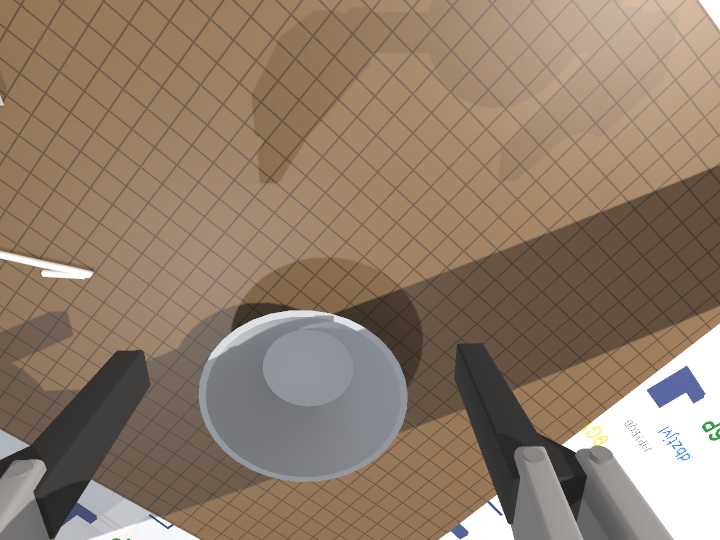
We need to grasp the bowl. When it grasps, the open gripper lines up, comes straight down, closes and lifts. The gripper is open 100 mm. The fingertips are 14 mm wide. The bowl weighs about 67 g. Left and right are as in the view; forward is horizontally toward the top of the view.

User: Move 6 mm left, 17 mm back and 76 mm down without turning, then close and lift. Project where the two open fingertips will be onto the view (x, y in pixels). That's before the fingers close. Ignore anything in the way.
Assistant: (200, 309) and (406, 305)

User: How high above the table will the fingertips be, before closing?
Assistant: 28 mm

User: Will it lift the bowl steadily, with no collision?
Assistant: No

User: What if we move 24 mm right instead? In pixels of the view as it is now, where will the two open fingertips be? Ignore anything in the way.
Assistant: (221, 367) and (526, 360)
